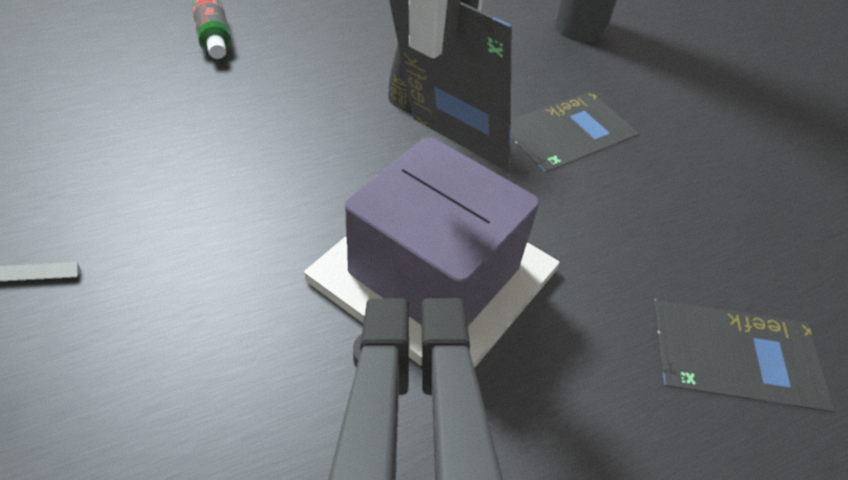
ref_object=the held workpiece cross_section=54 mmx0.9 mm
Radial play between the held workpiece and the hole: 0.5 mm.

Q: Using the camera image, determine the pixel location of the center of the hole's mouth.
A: (444, 195)
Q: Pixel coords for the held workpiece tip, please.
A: (460, 144)
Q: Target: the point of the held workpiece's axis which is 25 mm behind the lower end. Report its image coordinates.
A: (456, 109)
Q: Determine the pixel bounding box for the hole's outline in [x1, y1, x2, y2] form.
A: [401, 169, 490, 223]
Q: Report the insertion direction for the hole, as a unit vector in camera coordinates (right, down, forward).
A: [-0.07, 0.64, 0.76]
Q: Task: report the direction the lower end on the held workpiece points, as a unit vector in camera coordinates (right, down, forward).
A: [0.12, 0.46, 0.88]
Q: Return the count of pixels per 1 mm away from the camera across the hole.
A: 1.4
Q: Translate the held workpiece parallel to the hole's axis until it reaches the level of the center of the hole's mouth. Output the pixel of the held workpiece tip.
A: (451, 200)
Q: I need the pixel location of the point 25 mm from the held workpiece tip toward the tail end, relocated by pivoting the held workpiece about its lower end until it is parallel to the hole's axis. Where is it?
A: (466, 100)
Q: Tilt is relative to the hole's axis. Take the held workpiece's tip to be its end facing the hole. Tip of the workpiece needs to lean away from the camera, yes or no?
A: No
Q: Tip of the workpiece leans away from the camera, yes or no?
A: Yes
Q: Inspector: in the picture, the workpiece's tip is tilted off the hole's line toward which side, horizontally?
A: Right
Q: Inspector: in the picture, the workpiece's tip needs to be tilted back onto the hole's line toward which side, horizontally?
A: Left
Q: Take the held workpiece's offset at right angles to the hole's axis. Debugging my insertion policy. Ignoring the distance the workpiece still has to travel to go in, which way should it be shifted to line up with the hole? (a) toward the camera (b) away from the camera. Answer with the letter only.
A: b
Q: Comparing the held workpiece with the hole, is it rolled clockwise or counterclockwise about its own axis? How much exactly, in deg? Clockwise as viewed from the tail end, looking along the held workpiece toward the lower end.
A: 0.0 deg
